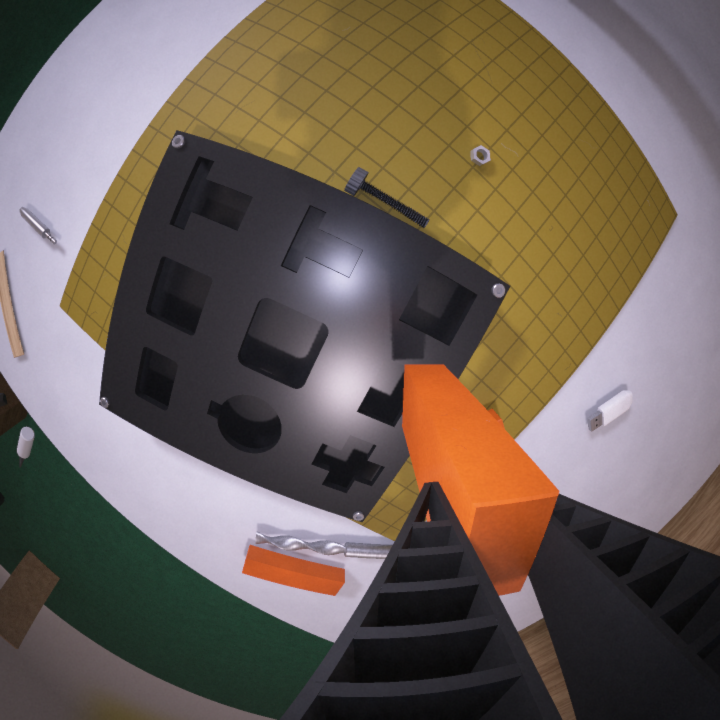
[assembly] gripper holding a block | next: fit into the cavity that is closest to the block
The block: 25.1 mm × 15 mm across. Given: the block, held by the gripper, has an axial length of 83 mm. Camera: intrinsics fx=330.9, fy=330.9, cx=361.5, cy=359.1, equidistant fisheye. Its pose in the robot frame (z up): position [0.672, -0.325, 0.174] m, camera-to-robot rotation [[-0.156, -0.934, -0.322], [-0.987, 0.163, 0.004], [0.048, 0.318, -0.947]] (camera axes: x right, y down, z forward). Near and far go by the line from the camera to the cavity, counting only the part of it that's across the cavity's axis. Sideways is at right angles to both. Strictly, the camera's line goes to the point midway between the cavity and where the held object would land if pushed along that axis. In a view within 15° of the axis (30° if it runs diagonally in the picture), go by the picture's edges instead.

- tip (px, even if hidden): (422, 395)
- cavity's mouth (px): (390, 394)
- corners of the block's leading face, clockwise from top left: (405, 365), (442, 365), (437, 423), (403, 424)
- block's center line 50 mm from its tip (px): (456, 461)
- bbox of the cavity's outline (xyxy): [356, 357, 425, 427]
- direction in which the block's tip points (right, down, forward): [0.00, -0.23, 0.97]
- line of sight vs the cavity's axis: 25.7°
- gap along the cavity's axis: 0.0346 m
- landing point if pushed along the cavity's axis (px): (406, 365)

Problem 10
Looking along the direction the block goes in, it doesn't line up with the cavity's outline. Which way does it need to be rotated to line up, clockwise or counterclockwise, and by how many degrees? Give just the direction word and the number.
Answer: clockwise 26.5

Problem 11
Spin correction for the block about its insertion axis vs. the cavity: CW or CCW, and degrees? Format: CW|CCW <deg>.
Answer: CW 26.5

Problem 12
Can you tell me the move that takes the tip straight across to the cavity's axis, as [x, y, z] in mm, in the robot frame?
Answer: [-13.4, 9.7, 0.0]

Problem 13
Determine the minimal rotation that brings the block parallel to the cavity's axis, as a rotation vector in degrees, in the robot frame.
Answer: [2, -6, 0]

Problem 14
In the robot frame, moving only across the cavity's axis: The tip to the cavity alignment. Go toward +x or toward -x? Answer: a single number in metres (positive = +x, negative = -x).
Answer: -0.0134

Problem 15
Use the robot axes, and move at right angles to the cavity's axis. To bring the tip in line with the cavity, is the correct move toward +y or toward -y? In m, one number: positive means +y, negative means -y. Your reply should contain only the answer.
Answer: +0.0097

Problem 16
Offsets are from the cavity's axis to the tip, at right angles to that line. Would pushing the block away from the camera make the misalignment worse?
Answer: No

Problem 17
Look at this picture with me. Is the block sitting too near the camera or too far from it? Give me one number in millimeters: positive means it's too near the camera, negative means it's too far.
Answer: +10.7 mm

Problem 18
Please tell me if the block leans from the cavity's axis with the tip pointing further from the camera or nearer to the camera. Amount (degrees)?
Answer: further, 6.1°

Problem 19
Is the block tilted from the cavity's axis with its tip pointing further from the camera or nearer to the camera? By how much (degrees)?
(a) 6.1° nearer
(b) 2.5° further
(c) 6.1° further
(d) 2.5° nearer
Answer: c

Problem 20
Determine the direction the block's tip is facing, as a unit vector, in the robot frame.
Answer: [-0.10, -0.03, -0.99]
